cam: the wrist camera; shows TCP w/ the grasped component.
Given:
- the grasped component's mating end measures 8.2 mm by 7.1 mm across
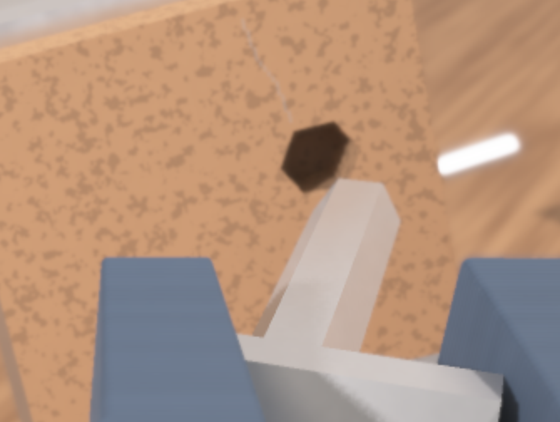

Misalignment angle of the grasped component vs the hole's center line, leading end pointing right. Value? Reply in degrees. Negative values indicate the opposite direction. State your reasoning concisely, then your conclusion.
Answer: Leading end at [357, 214]
30 mm back along its center line: [306, 338]
If it were straight, that would be at [445, 311]
The difference has a component of 129.5 px left
At about 13.2 px/mm, that's 129.5 / 13.2 = 9.8 mm
Its back end leans asin(9.8 / 30) = 19° that way, so its leading end points right
So: +19
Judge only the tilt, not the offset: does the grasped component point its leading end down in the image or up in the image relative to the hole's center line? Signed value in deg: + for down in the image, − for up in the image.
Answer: -6
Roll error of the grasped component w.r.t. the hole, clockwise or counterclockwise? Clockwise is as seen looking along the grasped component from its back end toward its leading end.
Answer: Clockwise
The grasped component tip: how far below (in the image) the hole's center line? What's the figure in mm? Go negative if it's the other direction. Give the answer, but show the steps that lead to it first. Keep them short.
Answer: Leading end at [357, 214], hole at [320, 159]
Gap along the axis ≈ 15.1 mm
Pushed straight in, it lands at [325, 179]
Its miss has a component of 20.0 px down in the image
Scale that way ≈ 9.23 px/mm
Offset = 20.0 / 9.23 = 2.2 mm
So: +2.2
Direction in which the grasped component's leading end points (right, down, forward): [0.39, -0.39, 0.84]
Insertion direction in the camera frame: [0.07, -0.32, 0.95]
